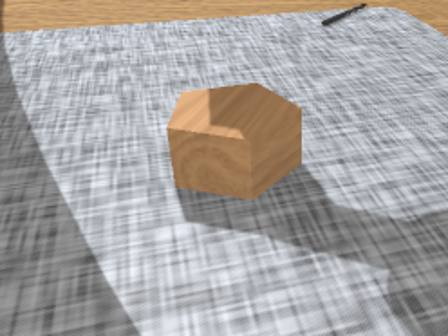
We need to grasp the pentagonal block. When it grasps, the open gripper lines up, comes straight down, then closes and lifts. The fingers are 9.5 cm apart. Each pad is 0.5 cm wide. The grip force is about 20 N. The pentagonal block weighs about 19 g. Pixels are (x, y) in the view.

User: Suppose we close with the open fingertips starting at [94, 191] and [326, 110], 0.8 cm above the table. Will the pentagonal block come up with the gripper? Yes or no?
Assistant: Yes
